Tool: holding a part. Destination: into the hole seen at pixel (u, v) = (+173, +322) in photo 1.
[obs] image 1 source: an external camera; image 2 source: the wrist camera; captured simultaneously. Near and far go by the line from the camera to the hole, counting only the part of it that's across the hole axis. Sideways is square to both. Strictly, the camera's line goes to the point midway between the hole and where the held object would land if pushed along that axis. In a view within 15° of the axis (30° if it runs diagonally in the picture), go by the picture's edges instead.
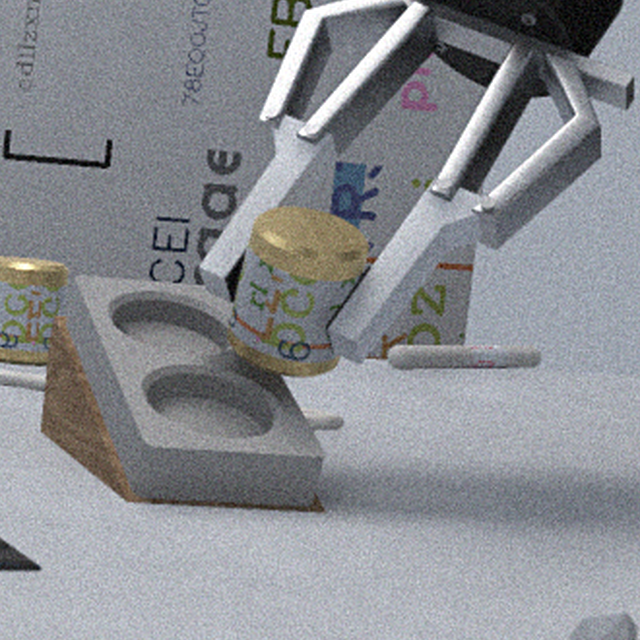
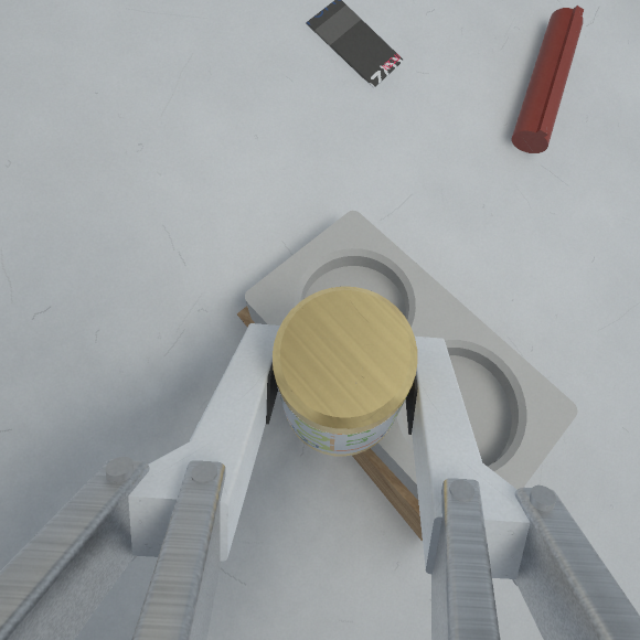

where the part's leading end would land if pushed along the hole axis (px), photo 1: [276, 370]
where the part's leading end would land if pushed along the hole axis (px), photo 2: [341, 400]
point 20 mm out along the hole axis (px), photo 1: [186, 265]
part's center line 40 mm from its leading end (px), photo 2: [345, 352]
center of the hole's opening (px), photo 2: [461, 404]
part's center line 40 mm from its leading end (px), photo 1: [311, 234]
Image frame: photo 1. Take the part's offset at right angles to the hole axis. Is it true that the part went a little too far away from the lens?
No
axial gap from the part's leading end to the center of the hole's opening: 6.5 mm
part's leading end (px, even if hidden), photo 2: [341, 395]
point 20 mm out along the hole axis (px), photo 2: [475, 387]
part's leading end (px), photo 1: [281, 352]
